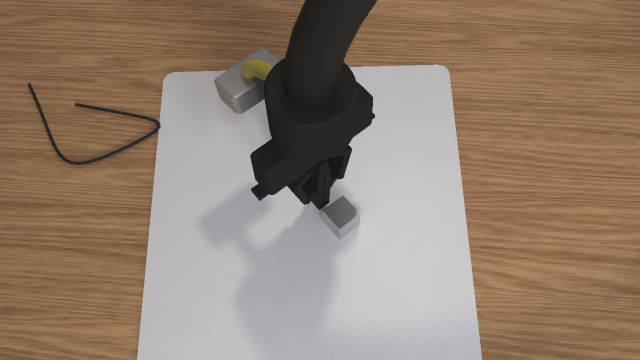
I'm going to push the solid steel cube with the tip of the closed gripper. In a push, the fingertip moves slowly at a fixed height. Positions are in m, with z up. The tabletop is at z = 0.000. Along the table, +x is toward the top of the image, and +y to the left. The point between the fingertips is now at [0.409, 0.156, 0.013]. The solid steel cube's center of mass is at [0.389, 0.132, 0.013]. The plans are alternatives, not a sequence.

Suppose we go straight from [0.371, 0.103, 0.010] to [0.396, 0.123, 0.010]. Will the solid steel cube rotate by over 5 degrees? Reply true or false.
true

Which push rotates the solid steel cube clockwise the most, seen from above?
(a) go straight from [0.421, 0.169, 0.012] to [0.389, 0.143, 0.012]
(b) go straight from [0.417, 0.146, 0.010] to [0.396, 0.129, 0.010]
(b)

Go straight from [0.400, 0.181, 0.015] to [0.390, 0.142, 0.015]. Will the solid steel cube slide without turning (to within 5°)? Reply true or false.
false

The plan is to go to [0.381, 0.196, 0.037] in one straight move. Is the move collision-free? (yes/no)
yes

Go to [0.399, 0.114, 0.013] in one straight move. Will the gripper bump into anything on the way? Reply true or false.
true

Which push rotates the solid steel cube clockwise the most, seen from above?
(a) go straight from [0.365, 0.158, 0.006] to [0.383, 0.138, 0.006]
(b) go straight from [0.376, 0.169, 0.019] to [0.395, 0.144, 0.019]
(b)

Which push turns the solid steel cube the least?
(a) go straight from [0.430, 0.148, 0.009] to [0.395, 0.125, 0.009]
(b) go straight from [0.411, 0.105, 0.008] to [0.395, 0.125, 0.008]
(b)
